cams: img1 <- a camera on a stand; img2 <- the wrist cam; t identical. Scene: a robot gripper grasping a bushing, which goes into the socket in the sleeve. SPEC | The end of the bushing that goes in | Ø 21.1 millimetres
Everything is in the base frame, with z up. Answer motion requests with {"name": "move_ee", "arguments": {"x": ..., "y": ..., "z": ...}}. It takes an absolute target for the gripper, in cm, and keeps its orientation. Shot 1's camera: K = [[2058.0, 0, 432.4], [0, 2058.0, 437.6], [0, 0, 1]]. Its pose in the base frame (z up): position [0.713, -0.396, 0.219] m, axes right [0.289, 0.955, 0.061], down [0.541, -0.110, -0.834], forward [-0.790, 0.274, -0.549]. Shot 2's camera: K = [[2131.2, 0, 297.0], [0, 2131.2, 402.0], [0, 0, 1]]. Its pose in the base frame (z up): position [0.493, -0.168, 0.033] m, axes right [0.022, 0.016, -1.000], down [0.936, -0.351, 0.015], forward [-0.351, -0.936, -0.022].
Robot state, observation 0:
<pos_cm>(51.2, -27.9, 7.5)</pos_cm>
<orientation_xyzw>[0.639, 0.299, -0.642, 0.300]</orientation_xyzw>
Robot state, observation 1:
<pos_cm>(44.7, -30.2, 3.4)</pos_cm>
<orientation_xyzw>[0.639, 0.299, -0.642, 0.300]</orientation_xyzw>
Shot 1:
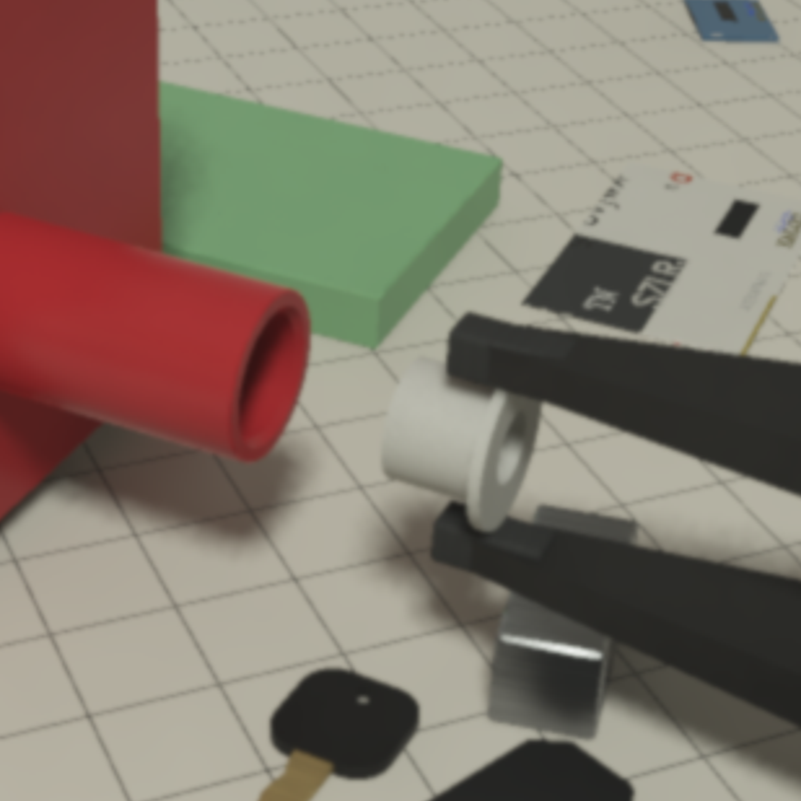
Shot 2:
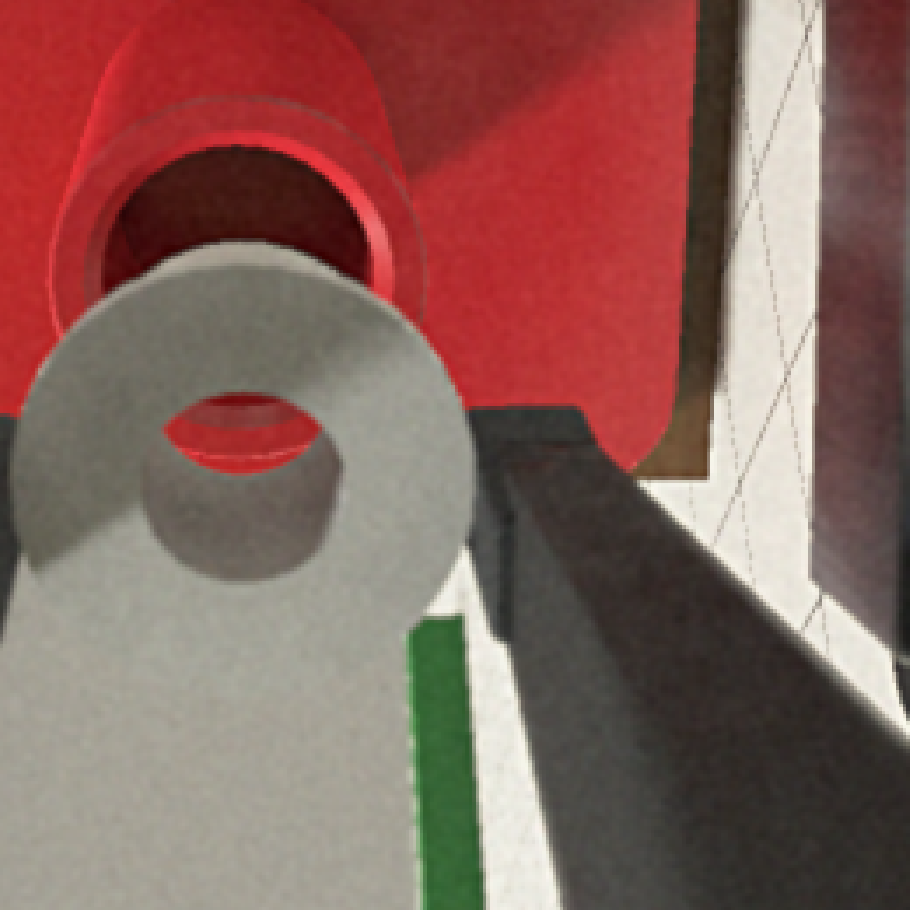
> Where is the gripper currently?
(44.7, -30.2, 3.4)
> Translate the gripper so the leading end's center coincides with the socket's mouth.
{"name": "move_ee", "arguments": {"x": 43.1, "y": -32.1, "z": 3.4}}
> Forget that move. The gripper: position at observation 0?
(51.2, -27.9, 7.5)
